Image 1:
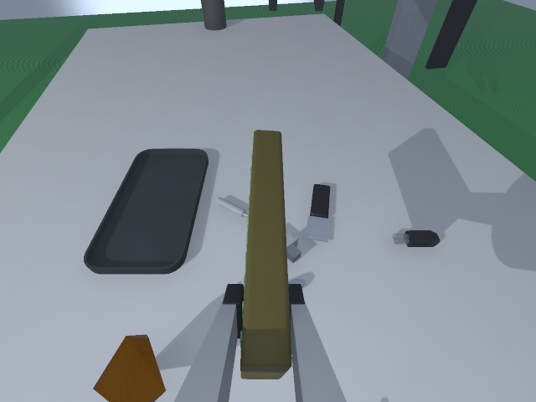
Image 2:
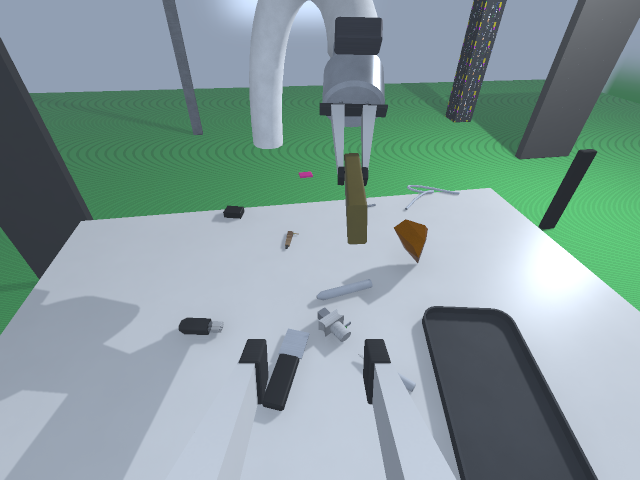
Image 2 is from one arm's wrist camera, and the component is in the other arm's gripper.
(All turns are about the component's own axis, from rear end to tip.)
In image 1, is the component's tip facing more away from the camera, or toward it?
away

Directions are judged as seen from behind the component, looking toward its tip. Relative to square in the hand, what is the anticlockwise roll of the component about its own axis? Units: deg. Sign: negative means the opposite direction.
-4

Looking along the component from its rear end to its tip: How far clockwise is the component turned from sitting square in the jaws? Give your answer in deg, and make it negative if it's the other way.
4

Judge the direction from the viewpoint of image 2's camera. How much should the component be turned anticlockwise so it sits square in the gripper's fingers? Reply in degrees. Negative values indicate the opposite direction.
-4

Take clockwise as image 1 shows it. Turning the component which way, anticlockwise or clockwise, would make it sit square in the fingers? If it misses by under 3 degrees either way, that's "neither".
anticlockwise
